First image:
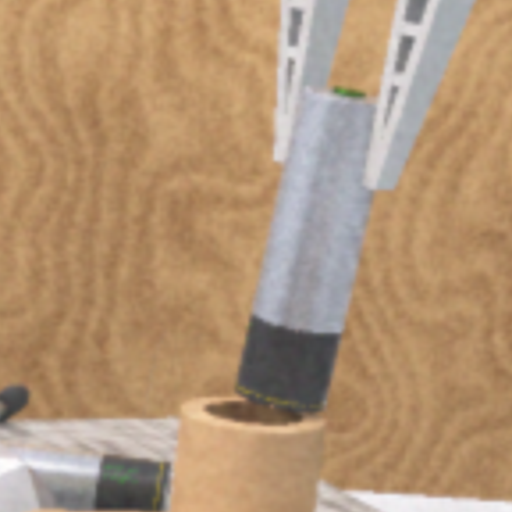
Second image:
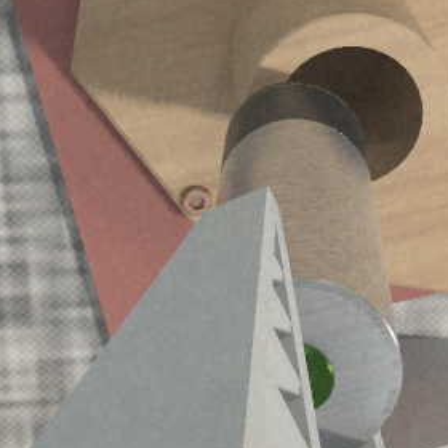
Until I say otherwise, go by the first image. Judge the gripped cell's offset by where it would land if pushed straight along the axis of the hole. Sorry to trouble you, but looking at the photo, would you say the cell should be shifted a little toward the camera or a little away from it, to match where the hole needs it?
toward
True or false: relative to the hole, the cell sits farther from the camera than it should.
True
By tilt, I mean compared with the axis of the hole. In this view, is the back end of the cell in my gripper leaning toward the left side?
No
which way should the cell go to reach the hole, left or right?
left
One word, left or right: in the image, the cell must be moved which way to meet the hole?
left
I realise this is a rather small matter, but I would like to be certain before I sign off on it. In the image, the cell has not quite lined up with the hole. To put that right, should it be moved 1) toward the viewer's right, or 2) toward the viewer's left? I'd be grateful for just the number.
2
